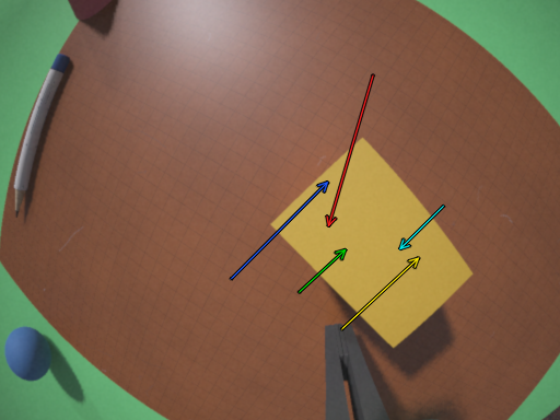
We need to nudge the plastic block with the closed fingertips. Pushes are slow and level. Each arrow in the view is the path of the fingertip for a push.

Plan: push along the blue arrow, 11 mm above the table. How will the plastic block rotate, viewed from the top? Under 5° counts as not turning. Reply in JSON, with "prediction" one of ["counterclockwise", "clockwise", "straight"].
{"prediction": "clockwise"}
